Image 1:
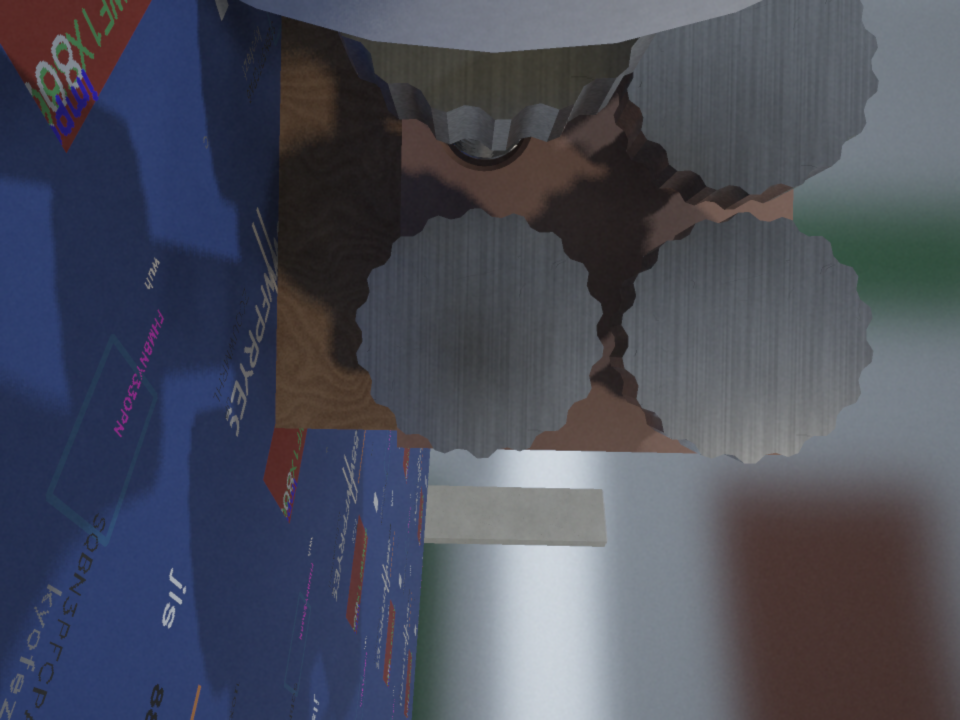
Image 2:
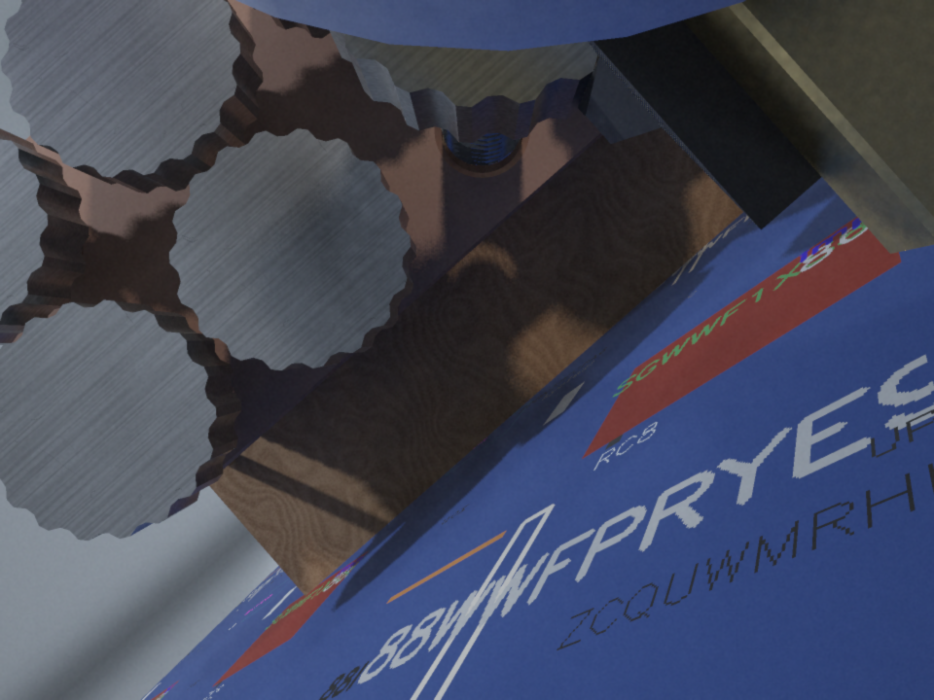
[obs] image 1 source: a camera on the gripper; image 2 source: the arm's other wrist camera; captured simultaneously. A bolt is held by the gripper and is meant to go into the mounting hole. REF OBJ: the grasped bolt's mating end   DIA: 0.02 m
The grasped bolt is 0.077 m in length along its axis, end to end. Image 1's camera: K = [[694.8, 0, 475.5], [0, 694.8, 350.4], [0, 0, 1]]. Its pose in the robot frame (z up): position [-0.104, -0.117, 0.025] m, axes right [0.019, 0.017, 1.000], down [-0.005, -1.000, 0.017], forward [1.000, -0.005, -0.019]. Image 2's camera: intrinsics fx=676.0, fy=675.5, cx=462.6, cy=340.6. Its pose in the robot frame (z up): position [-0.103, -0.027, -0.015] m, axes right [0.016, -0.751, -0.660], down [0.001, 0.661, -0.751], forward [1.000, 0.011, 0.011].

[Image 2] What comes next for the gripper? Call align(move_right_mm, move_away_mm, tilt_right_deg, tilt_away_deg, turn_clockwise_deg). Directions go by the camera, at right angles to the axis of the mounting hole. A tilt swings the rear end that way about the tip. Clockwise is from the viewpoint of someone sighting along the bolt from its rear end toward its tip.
align(0.1, -0.1, 1, -2, 0)
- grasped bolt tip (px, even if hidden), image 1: x=485, y=120
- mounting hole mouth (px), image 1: x=484, y=122
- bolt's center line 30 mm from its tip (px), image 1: x=488, y=71
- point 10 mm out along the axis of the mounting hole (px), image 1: x=484, y=107
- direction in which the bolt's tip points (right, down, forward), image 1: [-0.01, -0.02, 1.00]
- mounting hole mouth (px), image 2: x=482, y=130
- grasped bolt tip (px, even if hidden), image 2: x=481, y=127
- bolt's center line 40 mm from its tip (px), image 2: x=482, y=53
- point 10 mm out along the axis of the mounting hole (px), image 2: x=482, y=116
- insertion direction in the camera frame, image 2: [0.02, 0.00, 1.00]
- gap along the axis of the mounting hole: 1.5 mm
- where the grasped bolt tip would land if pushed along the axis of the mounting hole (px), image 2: x=481, y=129
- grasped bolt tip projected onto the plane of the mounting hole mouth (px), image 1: x=485, y=122
